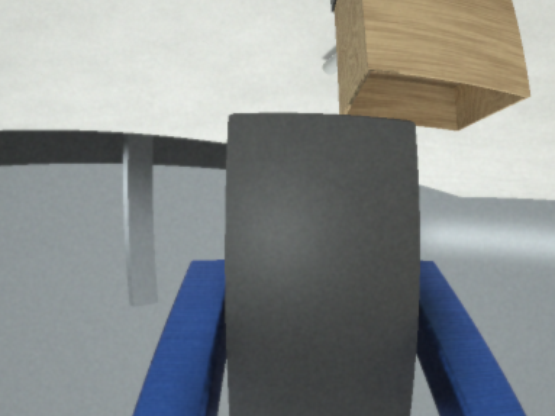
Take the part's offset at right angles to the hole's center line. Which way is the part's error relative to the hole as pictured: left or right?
Left

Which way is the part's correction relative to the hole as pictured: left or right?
Right

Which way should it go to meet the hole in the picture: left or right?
Right

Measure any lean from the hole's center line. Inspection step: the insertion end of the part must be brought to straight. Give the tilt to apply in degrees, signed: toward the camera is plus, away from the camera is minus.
6°

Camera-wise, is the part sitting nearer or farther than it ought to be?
nearer
